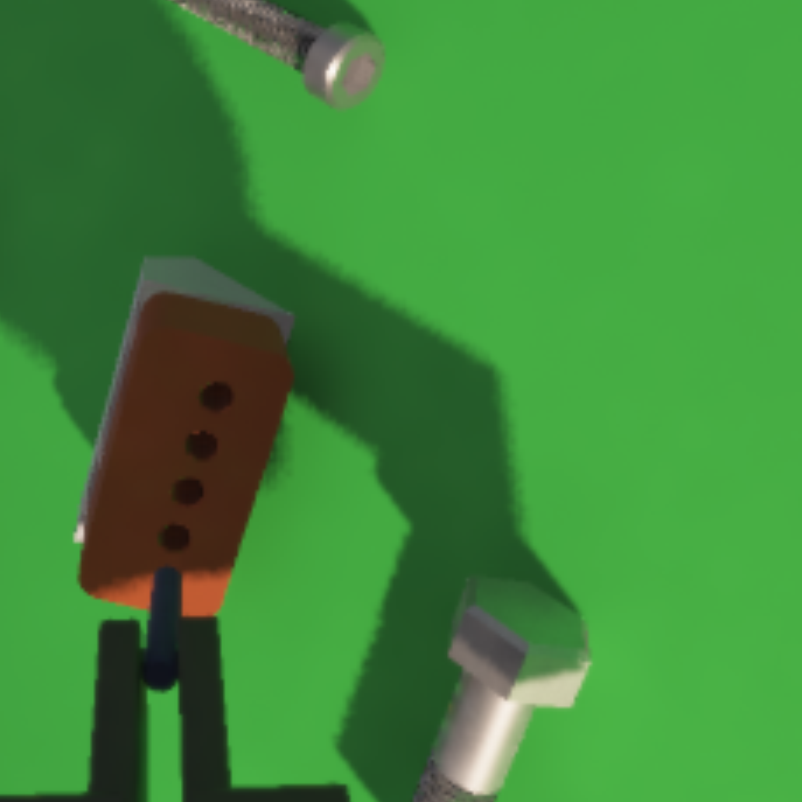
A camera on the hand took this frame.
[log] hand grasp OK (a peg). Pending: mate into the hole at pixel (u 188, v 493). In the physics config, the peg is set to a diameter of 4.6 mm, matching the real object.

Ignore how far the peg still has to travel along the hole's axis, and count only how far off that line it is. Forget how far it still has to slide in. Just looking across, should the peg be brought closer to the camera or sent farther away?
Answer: closer
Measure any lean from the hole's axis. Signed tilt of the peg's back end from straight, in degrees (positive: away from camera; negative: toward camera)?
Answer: -14.7°
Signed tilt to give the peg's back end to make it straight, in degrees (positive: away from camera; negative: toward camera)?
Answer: +14.7°
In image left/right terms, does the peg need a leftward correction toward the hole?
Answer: No
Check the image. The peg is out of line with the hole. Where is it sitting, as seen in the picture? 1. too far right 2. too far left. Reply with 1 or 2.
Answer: 2
